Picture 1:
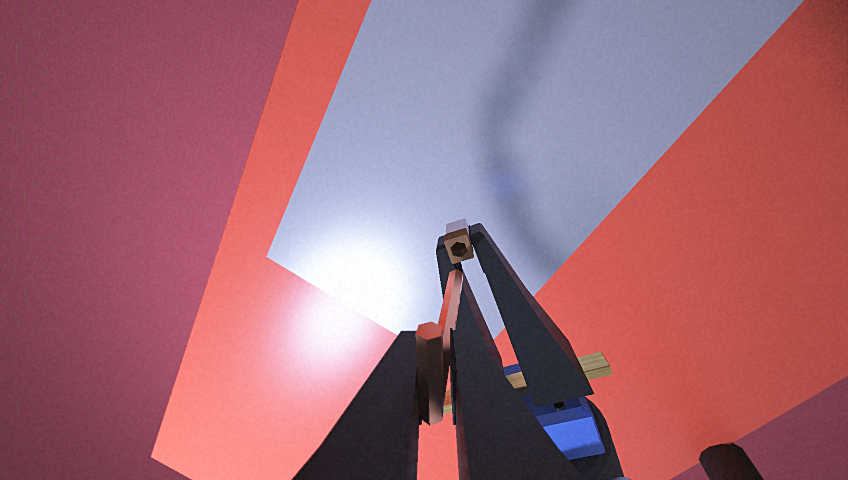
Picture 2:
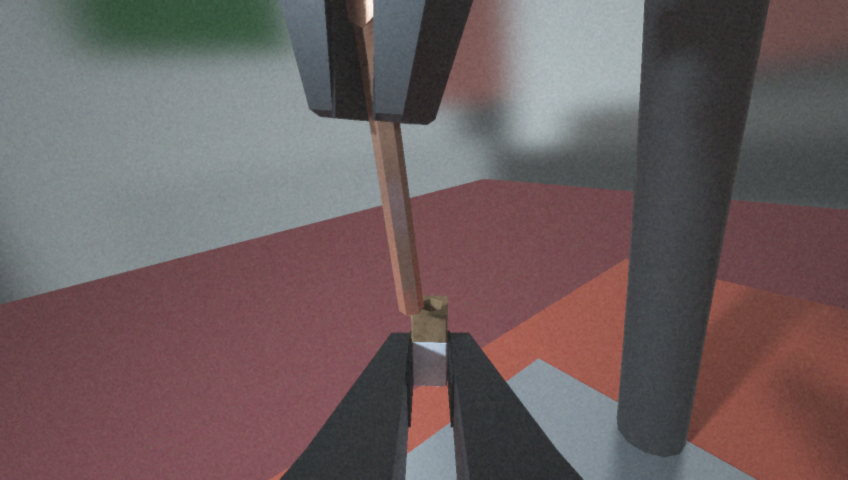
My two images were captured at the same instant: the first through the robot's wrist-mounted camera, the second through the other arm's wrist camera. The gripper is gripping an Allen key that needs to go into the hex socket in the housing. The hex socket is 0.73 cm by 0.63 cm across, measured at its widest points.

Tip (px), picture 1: x=456, y=275
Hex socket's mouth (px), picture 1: x=459, y=249
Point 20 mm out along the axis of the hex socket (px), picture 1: x=459, y=269
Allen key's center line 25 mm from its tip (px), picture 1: x=449, y=309
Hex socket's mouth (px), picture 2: x=430, y=304
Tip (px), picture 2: x=411, y=309
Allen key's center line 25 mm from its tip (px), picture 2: x=398, y=217
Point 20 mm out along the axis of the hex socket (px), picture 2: x=429, y=238
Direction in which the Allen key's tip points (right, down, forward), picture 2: [0.11, 0.93, 0.34]
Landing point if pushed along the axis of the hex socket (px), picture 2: x=412, y=322
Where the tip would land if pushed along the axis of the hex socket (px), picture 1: x=456, y=271
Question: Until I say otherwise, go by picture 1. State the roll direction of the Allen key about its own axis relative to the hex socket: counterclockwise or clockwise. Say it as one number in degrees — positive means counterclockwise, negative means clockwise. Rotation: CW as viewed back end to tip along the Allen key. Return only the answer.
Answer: -18.5
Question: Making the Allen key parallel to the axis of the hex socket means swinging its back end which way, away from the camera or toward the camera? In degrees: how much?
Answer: Toward, 3.3°
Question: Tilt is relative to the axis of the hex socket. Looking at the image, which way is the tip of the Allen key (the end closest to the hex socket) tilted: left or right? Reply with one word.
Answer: right
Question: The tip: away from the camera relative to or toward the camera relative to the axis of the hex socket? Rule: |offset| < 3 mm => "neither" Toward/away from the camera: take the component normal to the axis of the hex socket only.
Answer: Away
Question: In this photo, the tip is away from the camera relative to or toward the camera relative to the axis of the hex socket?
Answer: Away
